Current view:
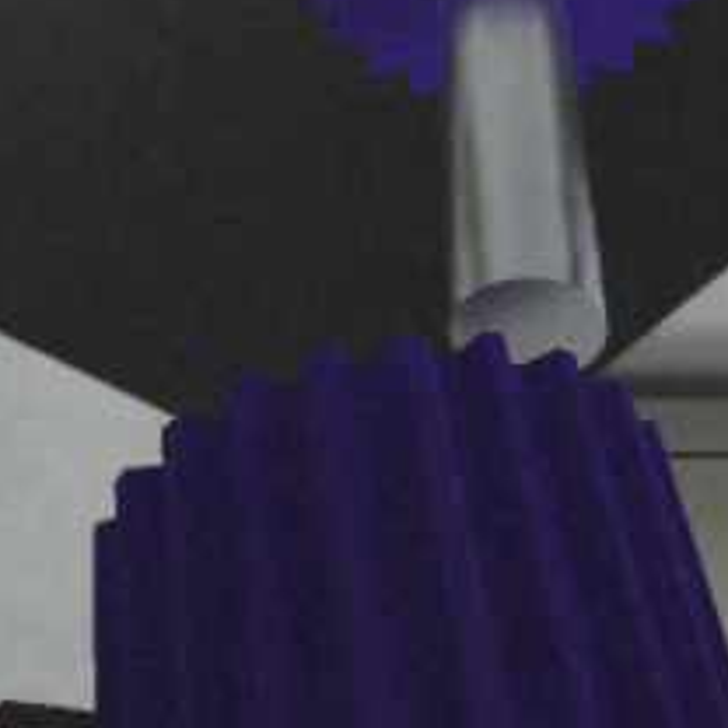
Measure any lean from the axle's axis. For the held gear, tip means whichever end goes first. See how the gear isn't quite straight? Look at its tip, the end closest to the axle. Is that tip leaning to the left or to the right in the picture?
Left

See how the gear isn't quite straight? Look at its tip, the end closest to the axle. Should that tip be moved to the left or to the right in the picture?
Right

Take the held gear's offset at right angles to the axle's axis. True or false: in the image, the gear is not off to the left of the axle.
False

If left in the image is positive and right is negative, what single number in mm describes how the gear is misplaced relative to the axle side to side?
+6.9 mm
